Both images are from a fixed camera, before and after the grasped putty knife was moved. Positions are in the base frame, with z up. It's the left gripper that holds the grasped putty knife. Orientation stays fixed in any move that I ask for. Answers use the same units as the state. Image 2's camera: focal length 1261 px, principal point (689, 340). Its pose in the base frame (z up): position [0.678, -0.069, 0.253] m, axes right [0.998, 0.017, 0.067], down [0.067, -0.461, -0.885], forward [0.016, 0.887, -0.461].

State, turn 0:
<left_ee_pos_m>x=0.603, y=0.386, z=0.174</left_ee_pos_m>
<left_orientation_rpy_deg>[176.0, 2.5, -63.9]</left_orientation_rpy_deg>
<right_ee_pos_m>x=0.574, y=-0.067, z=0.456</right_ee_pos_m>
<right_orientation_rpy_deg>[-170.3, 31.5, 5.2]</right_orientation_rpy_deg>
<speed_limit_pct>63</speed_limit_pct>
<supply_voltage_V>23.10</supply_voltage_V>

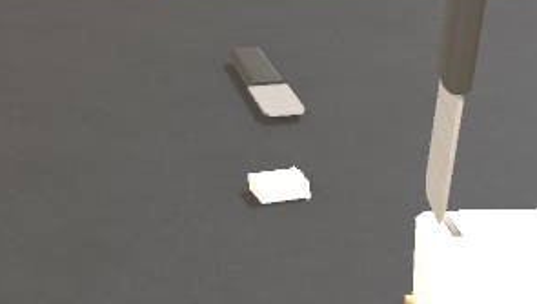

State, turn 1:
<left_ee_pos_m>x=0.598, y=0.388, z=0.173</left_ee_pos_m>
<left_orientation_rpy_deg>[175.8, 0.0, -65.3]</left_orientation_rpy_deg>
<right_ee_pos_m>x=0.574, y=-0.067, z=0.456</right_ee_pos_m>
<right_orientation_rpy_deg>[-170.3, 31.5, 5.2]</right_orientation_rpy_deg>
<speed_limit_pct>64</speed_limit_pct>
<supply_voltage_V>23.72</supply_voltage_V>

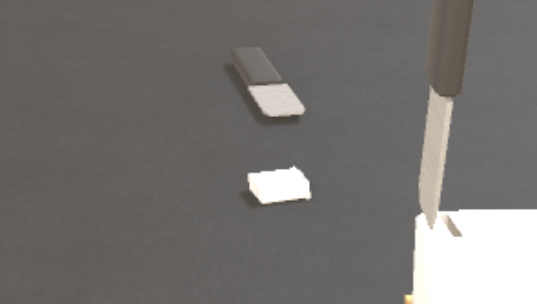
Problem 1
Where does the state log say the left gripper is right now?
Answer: x=0.598, y=0.388, z=0.173
